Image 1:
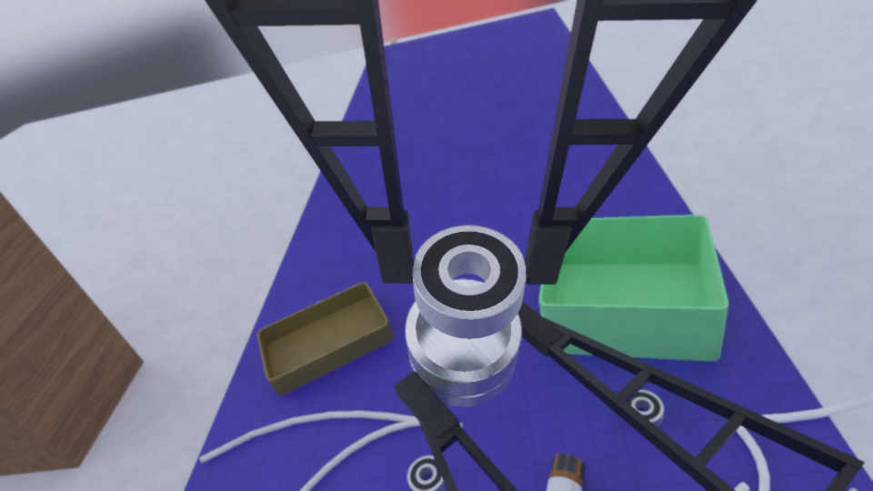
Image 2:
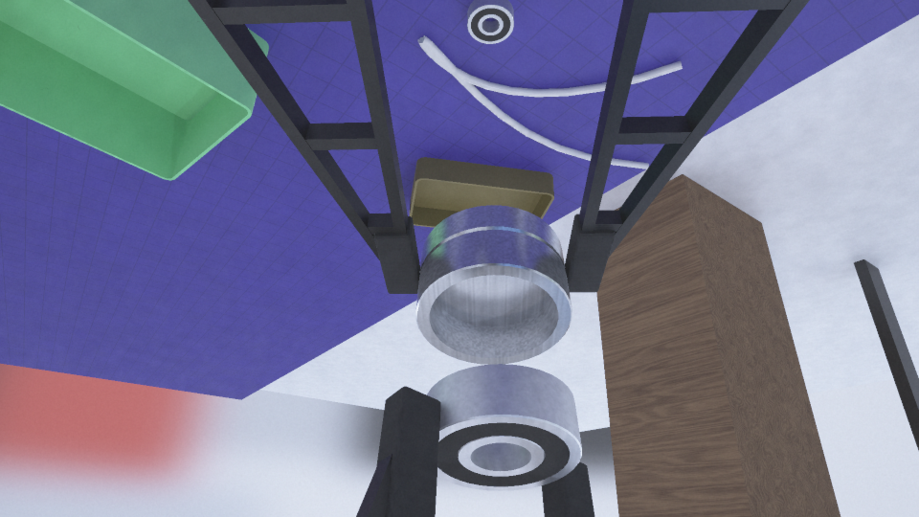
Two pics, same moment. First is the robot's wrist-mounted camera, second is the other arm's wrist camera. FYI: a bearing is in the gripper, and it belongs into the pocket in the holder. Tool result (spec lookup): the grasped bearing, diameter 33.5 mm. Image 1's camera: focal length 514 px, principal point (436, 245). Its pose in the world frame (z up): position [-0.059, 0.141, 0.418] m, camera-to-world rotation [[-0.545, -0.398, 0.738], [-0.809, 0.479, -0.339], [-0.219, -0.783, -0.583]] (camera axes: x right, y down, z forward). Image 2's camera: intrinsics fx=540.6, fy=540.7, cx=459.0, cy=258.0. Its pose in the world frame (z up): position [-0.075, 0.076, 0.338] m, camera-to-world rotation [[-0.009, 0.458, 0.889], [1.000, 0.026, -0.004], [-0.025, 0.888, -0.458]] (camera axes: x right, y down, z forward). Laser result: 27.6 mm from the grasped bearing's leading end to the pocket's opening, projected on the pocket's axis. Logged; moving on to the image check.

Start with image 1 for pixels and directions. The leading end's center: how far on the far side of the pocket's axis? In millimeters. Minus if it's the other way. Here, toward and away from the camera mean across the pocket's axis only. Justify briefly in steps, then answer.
Image 1: leading end at (468, 290), pocket at (463, 326)
Image 2: leading end at (499, 407), pocket at (493, 319)
Let g be the gap along the axis, d the offset away from image 1's camera, and s the offset to the right in image 1
s ≈ 1.4 mm
In image 1 it looks 11.2 mm out along the axis: 0.48 g + 0.88 d - 0.01 s = 11.2
In image 2 it looks 19.6 mm out along the axis: 0.77 g + 0.46 d - 0.44 s = 19.6
Solving: g = 27.7 mm, d = -2.3 mm
=> -2.3
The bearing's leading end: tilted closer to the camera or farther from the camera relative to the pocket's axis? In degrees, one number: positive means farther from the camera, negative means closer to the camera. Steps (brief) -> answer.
Leading end at (468, 290)
10 mm back along its center line: (469, 272)
If it were straight, that would be at (469, 272)
The difference has a component of 0.0 px farther from the camera
At about 2.78 px/mm, that's 0.0 / 2.78 = 0.0 mm
Its tail end leans asin(0.0 / 10) = 0° that way
=> 0
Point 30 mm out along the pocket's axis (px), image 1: (464, 279)
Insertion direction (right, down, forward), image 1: [0.03, 0.61, 0.79]
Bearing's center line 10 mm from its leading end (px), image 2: (500, 450)
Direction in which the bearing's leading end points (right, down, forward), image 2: [0.02, -0.69, 0.72]
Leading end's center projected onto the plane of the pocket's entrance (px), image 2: (495, 313)
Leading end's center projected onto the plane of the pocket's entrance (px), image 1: (467, 332)
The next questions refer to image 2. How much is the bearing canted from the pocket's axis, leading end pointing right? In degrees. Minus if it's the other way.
0
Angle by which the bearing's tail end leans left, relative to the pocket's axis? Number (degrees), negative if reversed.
0
